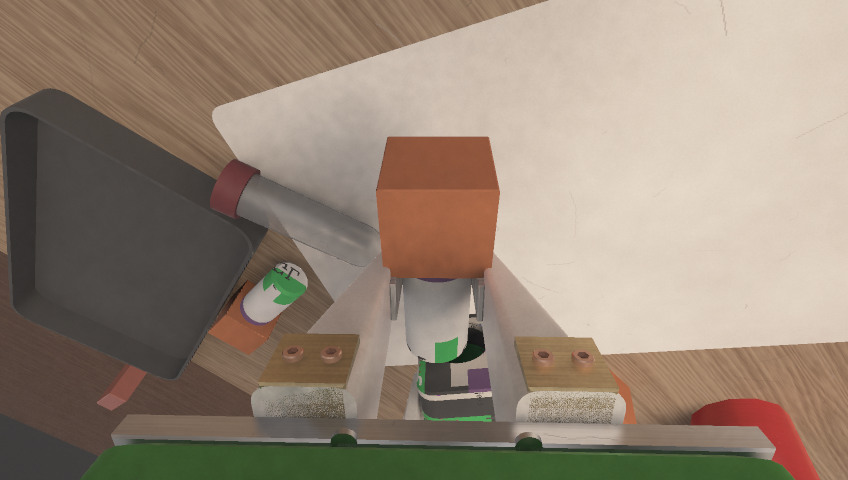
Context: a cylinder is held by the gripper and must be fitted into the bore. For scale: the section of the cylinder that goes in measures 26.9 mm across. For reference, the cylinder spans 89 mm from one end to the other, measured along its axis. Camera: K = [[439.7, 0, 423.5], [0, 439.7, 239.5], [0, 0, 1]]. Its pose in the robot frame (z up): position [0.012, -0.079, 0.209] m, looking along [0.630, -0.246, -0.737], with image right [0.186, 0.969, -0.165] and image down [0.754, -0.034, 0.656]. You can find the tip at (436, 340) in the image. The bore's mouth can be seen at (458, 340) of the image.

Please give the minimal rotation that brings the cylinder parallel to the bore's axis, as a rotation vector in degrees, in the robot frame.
[-2, -8, 9]
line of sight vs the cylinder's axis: 39 degrees
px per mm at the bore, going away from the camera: 1.6
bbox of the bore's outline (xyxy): [428, 320, 489, 363]
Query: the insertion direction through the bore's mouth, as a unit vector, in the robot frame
[0.98, 0.00, 0.19]
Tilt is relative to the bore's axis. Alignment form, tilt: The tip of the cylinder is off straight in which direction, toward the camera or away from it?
The tip is off straight by 10° away from the camera.
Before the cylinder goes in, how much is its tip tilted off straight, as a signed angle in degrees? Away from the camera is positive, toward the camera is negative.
+10°
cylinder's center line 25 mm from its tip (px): (436, 300)
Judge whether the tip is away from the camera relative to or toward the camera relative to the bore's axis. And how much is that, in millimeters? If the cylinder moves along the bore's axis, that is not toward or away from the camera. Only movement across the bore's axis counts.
toward, 0.4 mm
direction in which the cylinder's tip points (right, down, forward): [0.01, 0.78, 0.62]
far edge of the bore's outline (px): (454, 321)
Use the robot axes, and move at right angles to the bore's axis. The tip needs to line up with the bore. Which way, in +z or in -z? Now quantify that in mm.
-z, 2.8 mm
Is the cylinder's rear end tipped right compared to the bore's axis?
yes
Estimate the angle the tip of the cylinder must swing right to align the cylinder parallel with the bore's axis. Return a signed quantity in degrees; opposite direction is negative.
7
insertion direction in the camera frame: [0.15, 0.86, 0.48]
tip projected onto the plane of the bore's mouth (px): (437, 344)
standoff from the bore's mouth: 2.6 mm
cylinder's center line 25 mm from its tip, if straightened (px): (428, 294)
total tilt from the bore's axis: 12 degrees
